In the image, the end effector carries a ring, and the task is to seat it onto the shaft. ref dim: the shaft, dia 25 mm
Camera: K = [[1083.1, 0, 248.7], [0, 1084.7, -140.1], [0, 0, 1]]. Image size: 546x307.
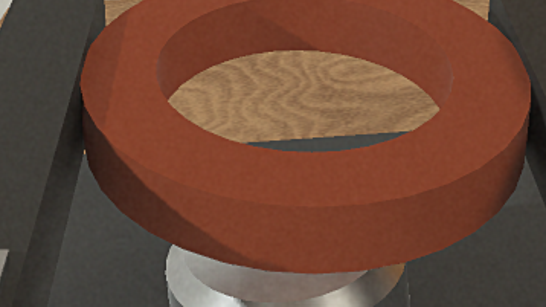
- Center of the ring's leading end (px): (302, 124)
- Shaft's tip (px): (283, 236)
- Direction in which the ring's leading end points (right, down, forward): [0.00, 0.94, 0.34]
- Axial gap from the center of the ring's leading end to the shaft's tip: 13 mm
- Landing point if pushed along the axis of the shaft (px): (312, 233)
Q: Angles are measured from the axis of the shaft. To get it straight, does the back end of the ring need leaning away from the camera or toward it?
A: Away from the camera
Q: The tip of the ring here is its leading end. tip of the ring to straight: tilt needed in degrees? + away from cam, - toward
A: -6°
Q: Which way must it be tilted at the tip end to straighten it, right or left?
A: right
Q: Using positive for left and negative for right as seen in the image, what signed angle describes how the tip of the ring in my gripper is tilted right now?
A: 5°
